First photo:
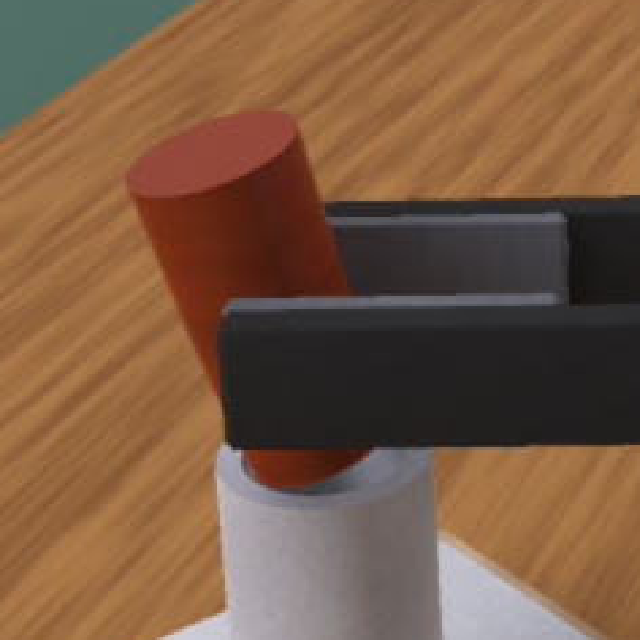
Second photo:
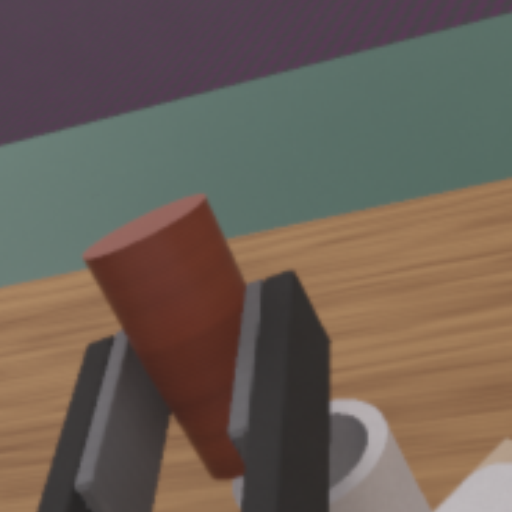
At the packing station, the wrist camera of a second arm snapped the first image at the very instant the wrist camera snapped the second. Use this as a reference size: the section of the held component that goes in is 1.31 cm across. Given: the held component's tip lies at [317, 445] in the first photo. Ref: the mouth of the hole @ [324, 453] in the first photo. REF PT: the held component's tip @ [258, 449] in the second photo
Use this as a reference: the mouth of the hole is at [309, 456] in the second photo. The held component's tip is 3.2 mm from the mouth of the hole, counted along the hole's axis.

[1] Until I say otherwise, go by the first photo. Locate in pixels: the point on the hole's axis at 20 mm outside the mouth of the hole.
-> [308, 229]
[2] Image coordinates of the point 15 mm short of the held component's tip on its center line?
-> [259, 283]
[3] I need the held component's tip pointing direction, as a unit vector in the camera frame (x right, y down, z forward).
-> [0.28, 0.91, 0.31]
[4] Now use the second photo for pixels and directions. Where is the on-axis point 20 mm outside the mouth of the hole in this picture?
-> [228, 309]
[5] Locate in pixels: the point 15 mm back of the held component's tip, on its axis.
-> [195, 325]
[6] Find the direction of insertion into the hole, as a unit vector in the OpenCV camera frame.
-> [0.39, 0.82, 0.41]
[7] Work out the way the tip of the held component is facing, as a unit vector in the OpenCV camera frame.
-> [0.42, 0.89, 0.18]
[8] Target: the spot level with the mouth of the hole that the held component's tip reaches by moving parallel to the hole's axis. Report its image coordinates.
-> [270, 471]
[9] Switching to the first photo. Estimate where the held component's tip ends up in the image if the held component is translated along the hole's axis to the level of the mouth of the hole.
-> [320, 480]
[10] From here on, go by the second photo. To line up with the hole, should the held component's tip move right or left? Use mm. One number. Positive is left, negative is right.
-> -4.3
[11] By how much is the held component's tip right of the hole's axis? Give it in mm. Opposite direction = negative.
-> -4.3
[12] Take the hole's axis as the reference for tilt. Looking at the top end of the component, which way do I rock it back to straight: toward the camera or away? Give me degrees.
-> Toward the camera, 14°
